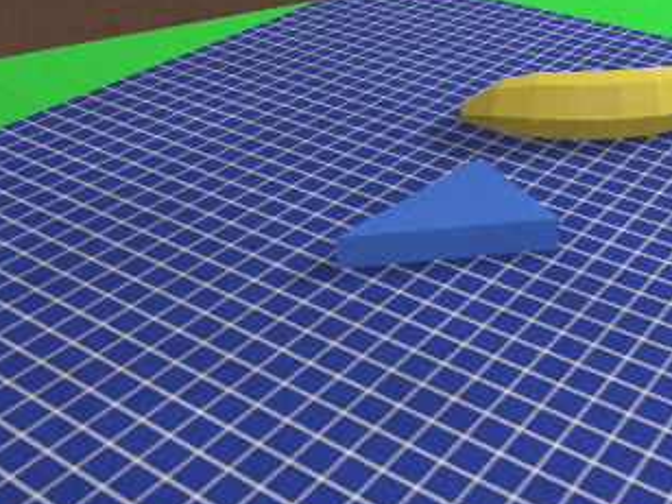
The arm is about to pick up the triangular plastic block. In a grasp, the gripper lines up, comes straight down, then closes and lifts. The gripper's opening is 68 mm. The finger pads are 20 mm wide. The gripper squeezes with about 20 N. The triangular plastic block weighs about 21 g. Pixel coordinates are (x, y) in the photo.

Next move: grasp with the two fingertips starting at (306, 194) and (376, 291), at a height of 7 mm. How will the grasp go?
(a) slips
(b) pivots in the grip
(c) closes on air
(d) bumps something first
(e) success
e
